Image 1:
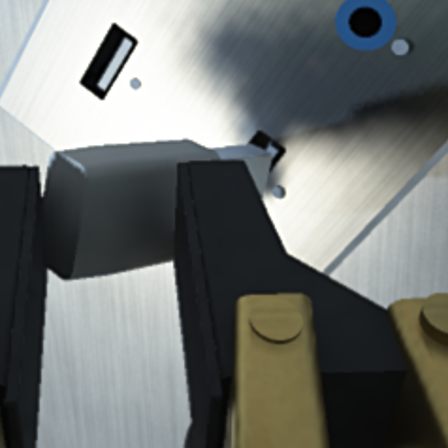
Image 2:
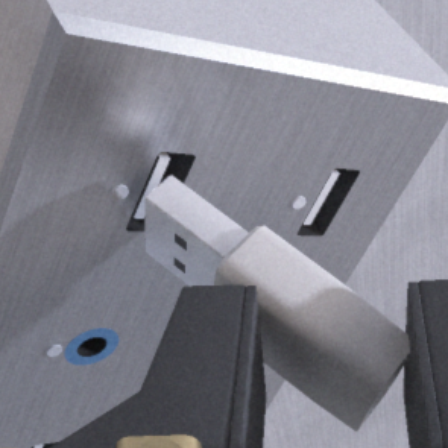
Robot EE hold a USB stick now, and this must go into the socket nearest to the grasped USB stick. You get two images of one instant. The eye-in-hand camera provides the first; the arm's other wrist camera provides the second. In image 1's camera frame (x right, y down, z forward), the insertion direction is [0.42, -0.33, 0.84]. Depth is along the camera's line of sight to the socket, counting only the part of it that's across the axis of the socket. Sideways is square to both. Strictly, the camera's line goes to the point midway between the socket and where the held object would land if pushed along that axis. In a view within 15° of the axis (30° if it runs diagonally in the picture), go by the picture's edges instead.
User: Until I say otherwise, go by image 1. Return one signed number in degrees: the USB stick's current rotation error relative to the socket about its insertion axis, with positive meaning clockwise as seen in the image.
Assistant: -27
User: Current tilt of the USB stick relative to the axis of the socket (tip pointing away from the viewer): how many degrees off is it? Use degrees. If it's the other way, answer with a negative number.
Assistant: 1
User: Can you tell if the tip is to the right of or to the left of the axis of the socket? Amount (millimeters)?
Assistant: Right, 1.8 mm
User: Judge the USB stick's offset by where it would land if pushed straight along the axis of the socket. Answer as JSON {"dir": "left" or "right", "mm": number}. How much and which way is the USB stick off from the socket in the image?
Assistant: {"dir": "right", "mm": 1.8}
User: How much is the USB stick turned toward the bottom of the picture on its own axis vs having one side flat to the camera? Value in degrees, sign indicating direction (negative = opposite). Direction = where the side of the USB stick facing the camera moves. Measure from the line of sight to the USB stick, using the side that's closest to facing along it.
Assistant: 27
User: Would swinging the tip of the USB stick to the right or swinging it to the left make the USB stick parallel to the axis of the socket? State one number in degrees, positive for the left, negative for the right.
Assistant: 30
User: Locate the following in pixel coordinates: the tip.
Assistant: (253, 188)
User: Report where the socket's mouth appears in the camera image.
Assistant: (249, 169)
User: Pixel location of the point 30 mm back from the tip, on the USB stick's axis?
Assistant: (86, 211)
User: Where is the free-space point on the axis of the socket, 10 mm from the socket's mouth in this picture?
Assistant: (229, 200)
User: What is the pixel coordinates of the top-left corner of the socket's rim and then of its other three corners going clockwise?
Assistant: (258, 128), (288, 150), (241, 208), (214, 187)
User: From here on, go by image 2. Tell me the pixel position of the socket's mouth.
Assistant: (160, 193)
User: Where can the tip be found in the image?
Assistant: (157, 214)
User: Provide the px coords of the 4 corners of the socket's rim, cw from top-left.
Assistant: (158, 151), (197, 154), (161, 232), (124, 231)
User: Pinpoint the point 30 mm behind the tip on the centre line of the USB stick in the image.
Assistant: (358, 367)
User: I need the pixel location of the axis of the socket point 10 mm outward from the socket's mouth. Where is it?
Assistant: (189, 248)
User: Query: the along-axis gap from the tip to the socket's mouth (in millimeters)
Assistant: 3.8 mm
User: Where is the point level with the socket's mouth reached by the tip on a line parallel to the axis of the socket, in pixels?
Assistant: (146, 193)
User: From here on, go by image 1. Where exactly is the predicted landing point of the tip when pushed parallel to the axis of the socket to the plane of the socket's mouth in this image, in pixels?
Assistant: (260, 176)
